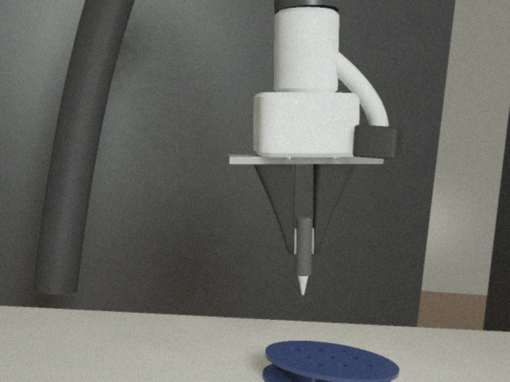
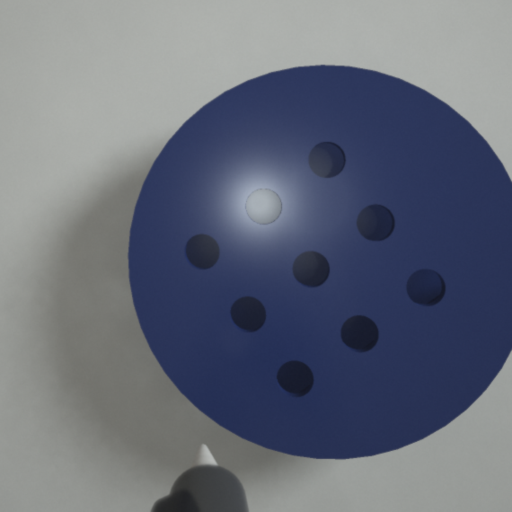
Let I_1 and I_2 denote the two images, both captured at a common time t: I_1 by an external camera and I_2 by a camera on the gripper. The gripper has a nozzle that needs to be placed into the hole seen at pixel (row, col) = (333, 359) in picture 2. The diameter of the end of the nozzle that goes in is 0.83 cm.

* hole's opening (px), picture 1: (305, 356)
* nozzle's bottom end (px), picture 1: (302, 294)
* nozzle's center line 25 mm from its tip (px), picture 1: (303, 263)
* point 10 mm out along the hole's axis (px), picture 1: (306, 342)
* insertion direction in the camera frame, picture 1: [-0.11, 0.99, 0.01]
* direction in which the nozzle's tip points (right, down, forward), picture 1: [-0.01, 0.99, 0.12]
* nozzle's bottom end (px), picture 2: (202, 448)
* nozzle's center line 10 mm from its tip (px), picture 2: (205, 478)
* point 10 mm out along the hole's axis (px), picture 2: (367, 343)
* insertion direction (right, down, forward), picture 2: [0.14, 0.02, 0.99]
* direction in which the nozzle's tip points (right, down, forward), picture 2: [0.00, -0.05, 1.00]
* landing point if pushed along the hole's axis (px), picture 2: (217, 384)
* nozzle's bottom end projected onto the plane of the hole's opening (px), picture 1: (297, 343)
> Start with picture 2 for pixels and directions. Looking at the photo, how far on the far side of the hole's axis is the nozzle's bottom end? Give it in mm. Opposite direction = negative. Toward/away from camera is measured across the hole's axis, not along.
8
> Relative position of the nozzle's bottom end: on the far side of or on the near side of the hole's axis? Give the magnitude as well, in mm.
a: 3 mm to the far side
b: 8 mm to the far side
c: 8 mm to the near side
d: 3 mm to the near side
b
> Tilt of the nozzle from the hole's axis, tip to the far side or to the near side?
near side
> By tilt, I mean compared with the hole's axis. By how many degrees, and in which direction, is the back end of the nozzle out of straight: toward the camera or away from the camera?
5°, away from the camera
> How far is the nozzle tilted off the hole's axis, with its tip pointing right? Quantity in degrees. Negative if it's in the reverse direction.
-7
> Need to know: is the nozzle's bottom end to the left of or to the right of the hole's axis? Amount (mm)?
36 mm left
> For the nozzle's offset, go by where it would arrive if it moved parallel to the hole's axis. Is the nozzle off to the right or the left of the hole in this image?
The left
